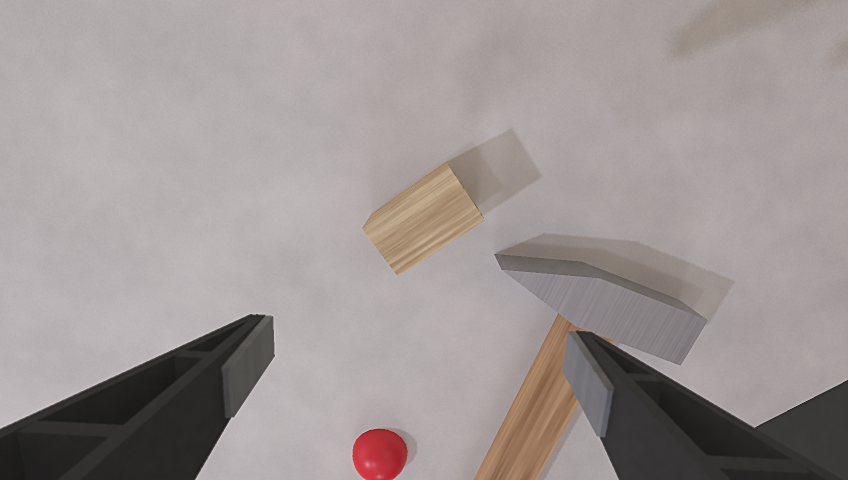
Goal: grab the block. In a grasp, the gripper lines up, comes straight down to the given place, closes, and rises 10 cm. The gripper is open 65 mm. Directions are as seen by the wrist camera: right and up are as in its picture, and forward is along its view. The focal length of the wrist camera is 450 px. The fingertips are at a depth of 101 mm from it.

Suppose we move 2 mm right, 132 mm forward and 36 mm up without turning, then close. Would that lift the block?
Yes

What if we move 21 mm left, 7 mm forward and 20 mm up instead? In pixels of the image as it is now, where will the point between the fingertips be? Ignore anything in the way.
(332, 251)

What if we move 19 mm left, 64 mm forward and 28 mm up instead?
(368, 226)

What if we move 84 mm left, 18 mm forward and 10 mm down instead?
(103, 365)

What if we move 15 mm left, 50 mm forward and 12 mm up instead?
(374, 274)
